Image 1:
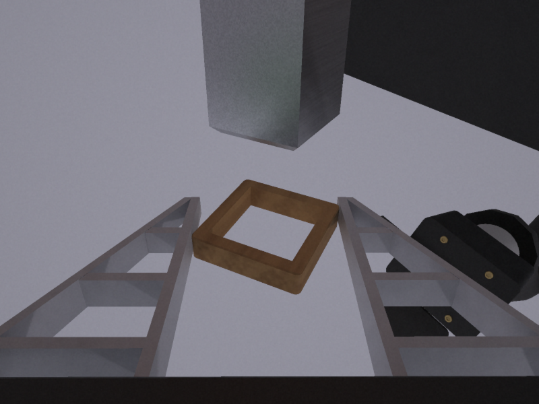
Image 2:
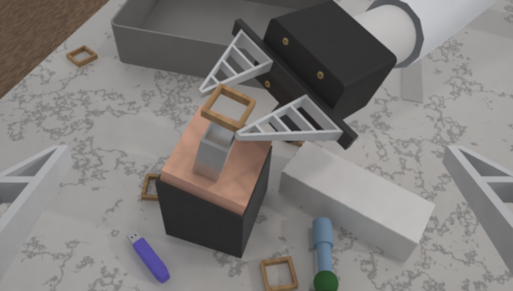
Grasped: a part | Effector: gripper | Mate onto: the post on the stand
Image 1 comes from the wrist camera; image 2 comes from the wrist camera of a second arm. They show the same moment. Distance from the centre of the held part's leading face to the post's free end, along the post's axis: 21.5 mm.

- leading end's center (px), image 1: (269, 219)
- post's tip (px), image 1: (276, 127)
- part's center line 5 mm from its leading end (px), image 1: (268, 236)
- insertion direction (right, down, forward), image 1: [0.01, -0.85, -0.53]
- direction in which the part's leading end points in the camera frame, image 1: [0.02, -0.81, -0.59]
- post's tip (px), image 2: (220, 134)
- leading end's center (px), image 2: (228, 111)
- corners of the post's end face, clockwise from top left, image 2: (213, 121), (235, 131), (227, 148), (203, 138)
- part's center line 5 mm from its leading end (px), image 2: (229, 105)
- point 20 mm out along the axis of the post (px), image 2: (226, 115)
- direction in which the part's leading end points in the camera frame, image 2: [-0.21, 0.56, 0.81]
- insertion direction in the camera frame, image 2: [-0.26, 0.58, 0.77]
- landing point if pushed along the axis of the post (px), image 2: (221, 132)
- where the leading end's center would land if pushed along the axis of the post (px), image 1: (269, 131)
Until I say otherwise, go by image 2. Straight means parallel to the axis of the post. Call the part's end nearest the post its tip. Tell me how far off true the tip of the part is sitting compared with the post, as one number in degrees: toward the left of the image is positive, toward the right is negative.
-3°
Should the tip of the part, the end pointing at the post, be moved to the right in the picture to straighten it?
No
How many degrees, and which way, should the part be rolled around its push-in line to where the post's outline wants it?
5° counterclockwise.
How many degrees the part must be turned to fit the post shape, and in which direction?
5° counterclockwise
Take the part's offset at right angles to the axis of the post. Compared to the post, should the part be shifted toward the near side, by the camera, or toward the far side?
Toward the near side, 2.5 mm.
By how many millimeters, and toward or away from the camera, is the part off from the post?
2.5 mm away from the camera.
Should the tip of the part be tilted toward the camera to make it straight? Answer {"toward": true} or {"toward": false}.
{"toward": true}
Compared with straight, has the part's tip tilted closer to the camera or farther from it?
Farther from the camera.
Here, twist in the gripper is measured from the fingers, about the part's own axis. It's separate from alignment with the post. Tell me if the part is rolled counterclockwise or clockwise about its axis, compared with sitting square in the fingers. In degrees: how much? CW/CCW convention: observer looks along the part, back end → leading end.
counterclockwise, 26°
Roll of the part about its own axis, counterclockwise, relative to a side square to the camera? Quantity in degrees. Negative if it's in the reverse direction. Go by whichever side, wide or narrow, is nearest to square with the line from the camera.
-15
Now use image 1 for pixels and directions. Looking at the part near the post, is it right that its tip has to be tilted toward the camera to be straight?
No
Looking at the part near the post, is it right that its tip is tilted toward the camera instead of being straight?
Yes
